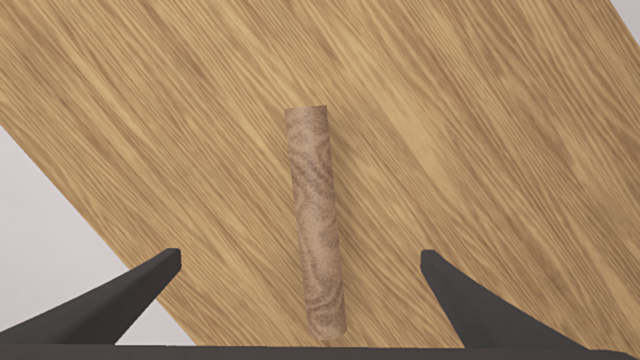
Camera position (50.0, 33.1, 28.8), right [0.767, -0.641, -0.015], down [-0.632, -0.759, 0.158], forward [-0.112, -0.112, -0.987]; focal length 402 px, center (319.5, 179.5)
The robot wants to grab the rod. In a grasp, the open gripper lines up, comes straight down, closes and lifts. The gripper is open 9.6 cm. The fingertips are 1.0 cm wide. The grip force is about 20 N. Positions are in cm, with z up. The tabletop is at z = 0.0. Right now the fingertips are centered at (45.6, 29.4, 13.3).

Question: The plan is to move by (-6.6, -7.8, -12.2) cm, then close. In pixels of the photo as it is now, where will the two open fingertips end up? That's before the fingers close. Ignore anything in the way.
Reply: (246, 332) and (375, 333)

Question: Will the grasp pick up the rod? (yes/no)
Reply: no

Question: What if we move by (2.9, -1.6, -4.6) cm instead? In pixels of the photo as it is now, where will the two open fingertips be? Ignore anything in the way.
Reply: (275, 216) and (463, 217)

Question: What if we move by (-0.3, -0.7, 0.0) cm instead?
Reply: (187, 274) and (425, 276)

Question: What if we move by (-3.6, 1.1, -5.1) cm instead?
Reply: (152, 251) and (332, 252)

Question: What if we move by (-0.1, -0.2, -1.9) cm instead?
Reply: (198, 248) and (412, 250)

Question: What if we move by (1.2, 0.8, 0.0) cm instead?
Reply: (190, 225) and (432, 226)
